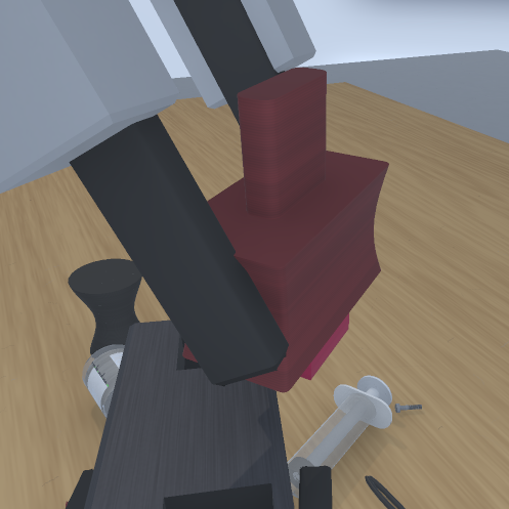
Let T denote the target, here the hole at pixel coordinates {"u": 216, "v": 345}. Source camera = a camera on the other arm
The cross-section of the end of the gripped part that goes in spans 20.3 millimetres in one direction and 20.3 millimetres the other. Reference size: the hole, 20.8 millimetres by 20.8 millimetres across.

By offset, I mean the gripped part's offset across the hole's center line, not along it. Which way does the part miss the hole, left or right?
right
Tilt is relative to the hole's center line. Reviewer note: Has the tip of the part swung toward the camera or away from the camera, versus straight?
The tip has swung 7.0° away from the camera.
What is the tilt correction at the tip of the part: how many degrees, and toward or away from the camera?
7.0° toward the camera
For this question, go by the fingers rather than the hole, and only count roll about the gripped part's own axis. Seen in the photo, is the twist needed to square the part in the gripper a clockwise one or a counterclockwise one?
It's a counterclockwise twist.
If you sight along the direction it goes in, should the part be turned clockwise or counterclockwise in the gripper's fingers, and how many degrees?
Counterclockwise, 9.6 degrees
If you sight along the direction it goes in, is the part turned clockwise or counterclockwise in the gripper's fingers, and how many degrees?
Clockwise, 9.6 degrees
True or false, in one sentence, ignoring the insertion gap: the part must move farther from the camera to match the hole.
True, it must move farther from the camera.
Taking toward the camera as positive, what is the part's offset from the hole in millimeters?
20 mm
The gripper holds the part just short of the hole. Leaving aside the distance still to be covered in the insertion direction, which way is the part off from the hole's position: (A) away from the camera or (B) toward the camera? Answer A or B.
B
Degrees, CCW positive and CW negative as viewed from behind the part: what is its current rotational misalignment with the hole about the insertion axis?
-35.6°
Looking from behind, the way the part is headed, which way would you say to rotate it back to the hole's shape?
Counterclockwise.
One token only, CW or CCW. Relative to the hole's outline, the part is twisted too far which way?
CW
